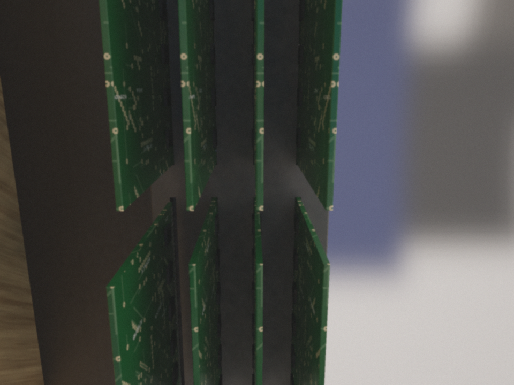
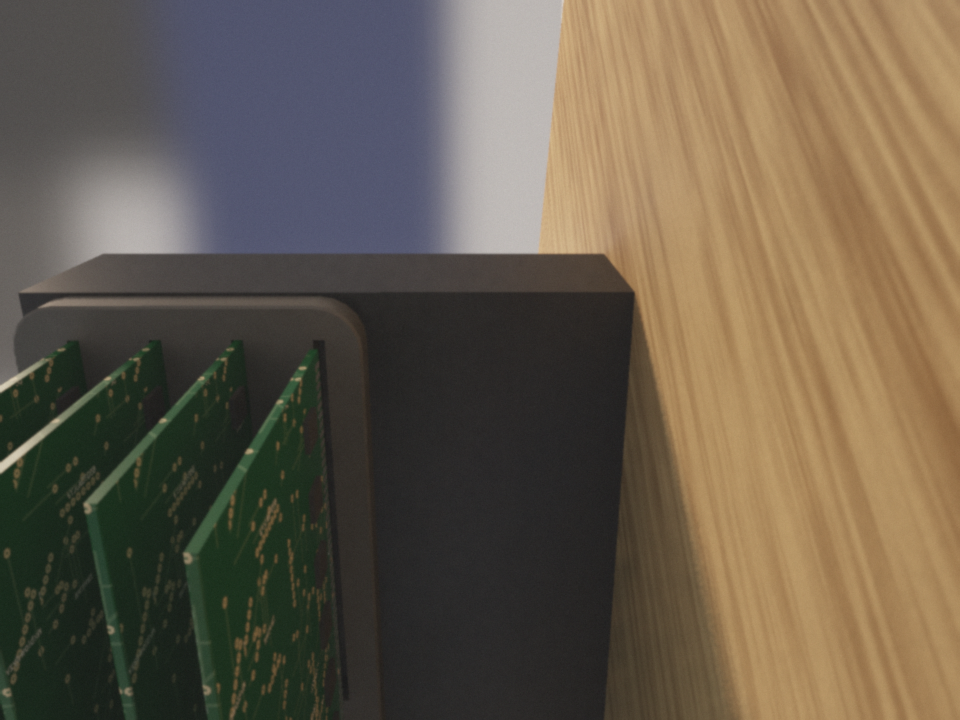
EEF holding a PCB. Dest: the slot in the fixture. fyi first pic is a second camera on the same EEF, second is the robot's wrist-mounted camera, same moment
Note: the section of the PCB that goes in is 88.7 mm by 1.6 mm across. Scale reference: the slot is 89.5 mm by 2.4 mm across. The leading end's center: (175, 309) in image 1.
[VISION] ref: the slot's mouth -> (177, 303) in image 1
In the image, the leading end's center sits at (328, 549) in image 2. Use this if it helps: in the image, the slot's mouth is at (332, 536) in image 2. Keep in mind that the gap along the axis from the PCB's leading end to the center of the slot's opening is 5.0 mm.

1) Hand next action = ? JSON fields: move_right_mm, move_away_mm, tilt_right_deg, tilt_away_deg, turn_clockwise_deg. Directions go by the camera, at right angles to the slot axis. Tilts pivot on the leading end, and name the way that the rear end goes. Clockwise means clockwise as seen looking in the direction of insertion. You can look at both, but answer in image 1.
{"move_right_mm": 0.0, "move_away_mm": -0.1, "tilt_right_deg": 0, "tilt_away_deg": 0, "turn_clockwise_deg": 0}
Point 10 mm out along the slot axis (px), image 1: (173, 316)
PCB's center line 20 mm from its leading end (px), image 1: (165, 339)
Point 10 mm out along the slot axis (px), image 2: (324, 563)
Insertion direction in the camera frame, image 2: [-0.01, -0.34, 0.94]
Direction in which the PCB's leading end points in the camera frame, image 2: [-0.01, -0.33, 0.94]
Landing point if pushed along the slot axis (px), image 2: (332, 536)
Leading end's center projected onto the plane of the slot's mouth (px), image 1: (178, 303)
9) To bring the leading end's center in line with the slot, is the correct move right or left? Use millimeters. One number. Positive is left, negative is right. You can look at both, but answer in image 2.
0
